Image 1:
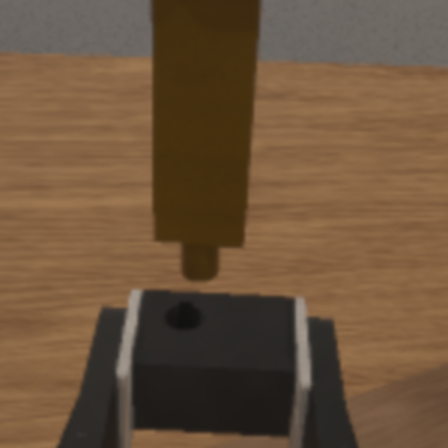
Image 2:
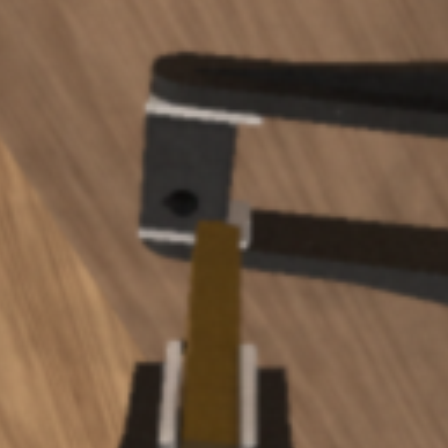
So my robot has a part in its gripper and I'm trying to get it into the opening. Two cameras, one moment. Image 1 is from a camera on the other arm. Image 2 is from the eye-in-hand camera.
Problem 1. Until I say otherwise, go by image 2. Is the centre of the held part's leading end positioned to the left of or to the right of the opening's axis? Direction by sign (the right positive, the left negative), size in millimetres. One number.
+6.4
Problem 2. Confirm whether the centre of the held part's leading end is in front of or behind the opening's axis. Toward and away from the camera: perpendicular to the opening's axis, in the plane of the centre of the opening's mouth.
In front
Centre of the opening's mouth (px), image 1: (184, 317)
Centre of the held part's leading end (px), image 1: (199, 271)
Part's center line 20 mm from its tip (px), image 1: (203, 143)
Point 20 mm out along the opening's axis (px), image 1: (186, 208)
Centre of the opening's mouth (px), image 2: (182, 203)
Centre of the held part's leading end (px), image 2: (215, 232)
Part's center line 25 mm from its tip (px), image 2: (212, 310)
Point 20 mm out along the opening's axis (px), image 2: (177, 257)
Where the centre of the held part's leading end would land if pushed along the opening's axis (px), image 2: (217, 195)
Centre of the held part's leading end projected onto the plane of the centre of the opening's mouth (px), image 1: (197, 346)
